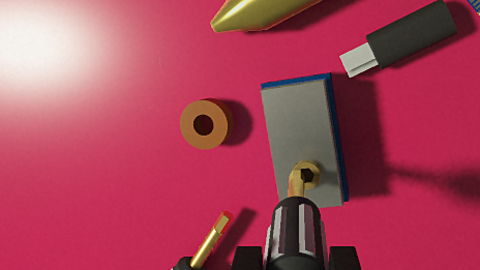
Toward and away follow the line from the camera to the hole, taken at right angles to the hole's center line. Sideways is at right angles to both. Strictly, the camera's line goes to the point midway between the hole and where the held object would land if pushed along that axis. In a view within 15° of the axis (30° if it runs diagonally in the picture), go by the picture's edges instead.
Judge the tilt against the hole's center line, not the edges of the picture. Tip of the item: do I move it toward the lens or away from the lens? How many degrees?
Away from the lens, 2°
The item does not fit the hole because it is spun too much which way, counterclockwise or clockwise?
clockwise
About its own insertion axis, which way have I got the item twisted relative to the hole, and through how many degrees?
Clockwise, through 10 degrees.
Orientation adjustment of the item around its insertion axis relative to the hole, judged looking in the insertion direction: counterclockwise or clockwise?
counterclockwise
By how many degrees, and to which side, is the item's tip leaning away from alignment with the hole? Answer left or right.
10 degrees, left
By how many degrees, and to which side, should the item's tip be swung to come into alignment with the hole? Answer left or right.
10 degrees, right
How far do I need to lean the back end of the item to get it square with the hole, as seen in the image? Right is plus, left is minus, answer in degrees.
-10°
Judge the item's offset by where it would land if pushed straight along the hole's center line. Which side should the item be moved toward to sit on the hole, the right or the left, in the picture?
right
